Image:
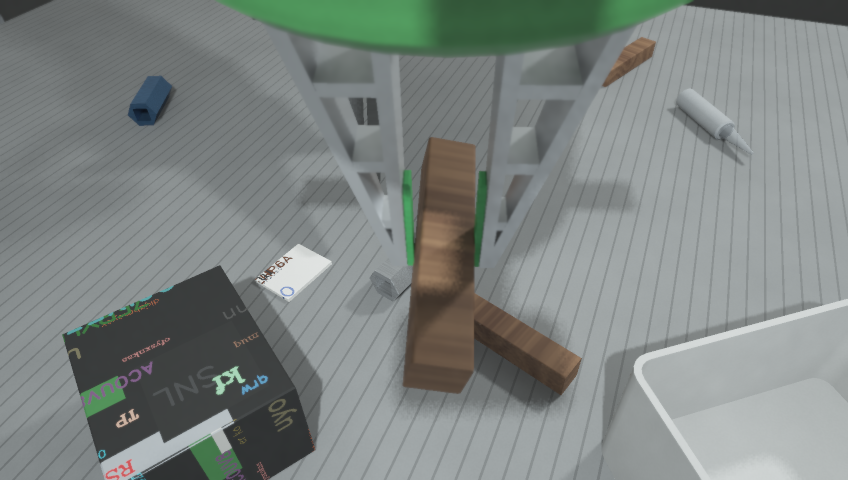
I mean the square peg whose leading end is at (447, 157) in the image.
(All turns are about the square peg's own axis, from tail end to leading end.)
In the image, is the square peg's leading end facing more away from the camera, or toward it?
away

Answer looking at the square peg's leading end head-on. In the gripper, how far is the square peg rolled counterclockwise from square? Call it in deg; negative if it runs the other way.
11.3
